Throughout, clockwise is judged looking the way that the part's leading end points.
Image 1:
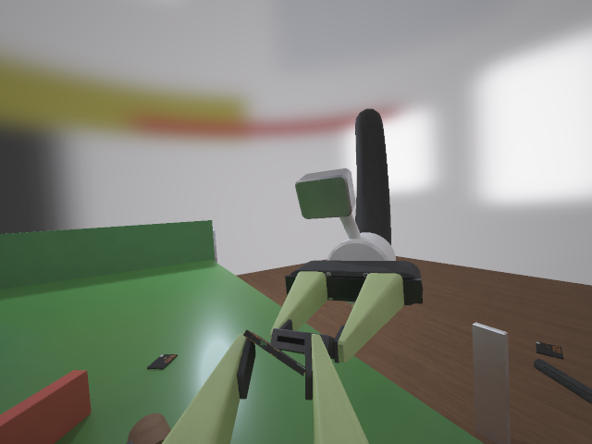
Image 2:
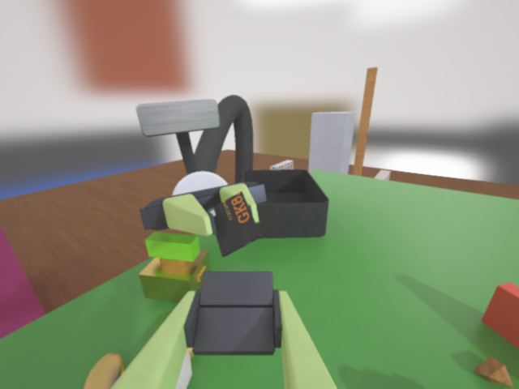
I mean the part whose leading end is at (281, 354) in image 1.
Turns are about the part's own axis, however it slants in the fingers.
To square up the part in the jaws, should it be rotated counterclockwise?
Yes

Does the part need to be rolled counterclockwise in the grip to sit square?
Yes

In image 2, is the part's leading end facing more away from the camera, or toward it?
Toward
